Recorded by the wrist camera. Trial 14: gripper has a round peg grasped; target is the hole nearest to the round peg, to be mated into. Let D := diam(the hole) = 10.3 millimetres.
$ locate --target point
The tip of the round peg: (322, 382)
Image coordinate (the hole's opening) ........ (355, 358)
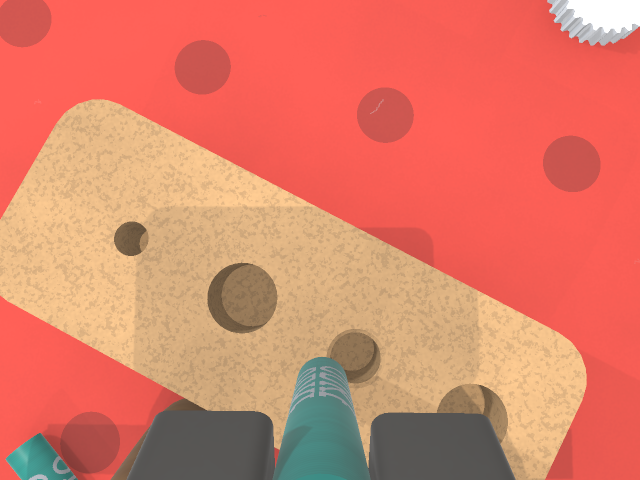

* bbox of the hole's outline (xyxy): [330, 332, 381, 384]
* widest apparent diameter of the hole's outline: 52 px
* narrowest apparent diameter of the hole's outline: 50 px
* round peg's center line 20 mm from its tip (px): (321, 414)
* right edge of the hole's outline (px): (381, 358)
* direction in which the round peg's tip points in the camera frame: [0.00, 0.08, 1.00]
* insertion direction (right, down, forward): [0.00, 0.08, 1.00]
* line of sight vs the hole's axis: 11°

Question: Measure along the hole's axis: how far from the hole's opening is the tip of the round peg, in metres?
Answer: Unclear when looking along the axis: roughly 0.002 to 0.013 m. A look from the side would settle it.
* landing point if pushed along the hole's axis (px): (322, 373)

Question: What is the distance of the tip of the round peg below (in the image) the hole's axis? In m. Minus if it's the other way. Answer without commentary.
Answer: 0.003

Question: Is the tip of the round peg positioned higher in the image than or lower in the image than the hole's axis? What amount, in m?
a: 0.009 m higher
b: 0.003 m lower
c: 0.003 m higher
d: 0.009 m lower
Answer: b
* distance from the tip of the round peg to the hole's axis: 0.007 m
